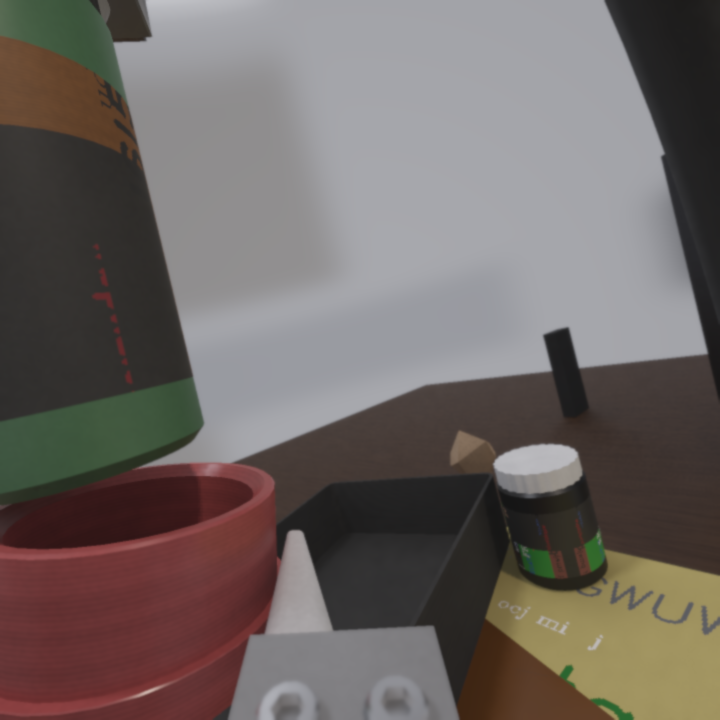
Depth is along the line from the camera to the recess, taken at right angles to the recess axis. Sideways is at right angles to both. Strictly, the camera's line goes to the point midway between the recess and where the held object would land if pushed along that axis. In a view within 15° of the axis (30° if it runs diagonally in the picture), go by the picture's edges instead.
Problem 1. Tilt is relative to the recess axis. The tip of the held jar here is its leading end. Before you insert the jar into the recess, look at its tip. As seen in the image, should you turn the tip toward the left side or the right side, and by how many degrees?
The left side, 10.5 degrees
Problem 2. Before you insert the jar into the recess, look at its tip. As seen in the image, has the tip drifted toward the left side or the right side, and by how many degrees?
The right side, 10.5 degrees
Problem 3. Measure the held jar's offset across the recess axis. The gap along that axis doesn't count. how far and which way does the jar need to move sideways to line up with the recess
6.3 mm right
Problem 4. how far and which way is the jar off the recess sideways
6.3 mm left
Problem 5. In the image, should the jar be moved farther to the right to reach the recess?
Yes
